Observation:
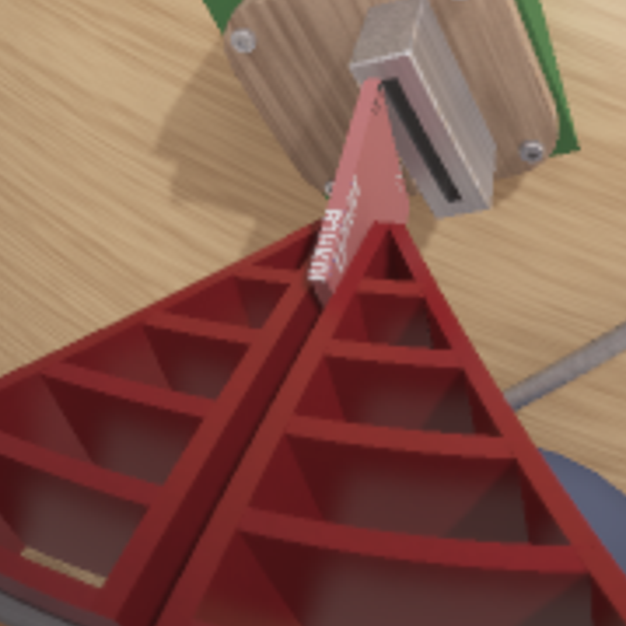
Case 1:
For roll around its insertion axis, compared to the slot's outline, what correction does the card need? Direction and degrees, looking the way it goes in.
Counterclockwise 14°
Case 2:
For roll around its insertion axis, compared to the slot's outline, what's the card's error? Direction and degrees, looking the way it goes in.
Clockwise 14°
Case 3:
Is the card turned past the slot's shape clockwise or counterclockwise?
clockwise
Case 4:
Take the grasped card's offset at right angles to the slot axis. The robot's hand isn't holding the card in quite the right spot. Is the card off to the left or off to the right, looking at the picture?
It's off to the left.
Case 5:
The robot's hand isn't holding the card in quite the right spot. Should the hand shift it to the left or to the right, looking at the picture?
It should shift it to the right.
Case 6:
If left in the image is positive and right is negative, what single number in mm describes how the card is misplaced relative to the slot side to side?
+5 mm
